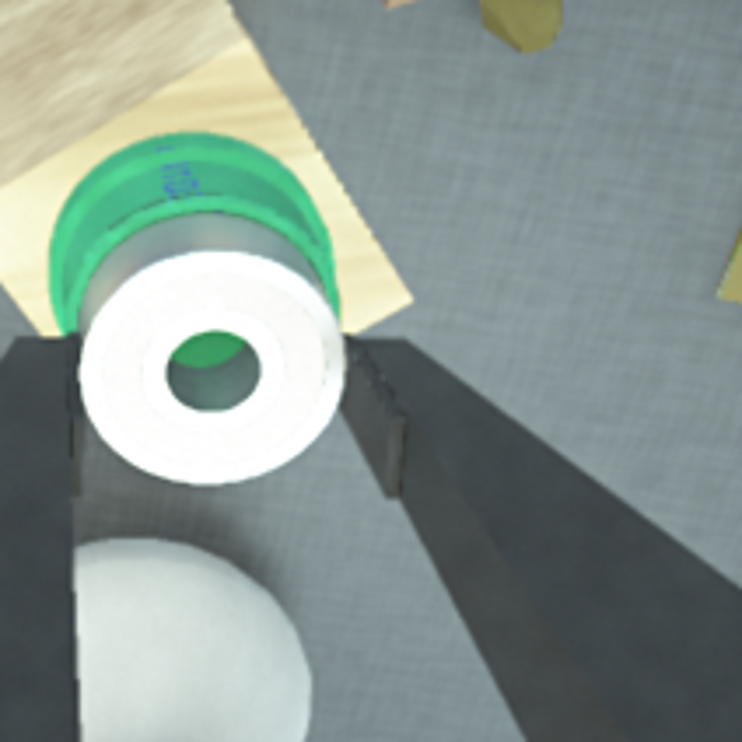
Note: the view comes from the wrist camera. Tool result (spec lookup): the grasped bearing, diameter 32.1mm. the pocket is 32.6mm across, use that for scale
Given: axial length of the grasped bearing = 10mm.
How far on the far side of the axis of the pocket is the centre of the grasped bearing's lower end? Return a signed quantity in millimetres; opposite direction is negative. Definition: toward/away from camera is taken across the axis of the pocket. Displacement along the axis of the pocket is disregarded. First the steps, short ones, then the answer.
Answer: Leading end at [202, 326], pocket at [202, 324]
Gap along the axis ≈ 0.2 mm
Pushed straight in, it lands at [202, 325]
Its miss has a component of 0.9 px to the far side
Scale that way ≈ 6.75 px/mm
Offset = 0.9 / 6.75 = 0.1 mm
=> 0.1
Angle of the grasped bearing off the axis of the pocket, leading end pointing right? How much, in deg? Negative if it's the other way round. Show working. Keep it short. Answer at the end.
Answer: Leading end at [202, 326]
10 mm back along its center line: [213, 373]
If it were straight, that would be at [213, 373]
The difference has a component of 0.2 px left
At about 8.36 px/mm, that's 0.2 / 8.36 = 0.0 mm
Its back end leans asin(0.0 / 10) = 0° that way
=> 0
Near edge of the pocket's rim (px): [175, 214]
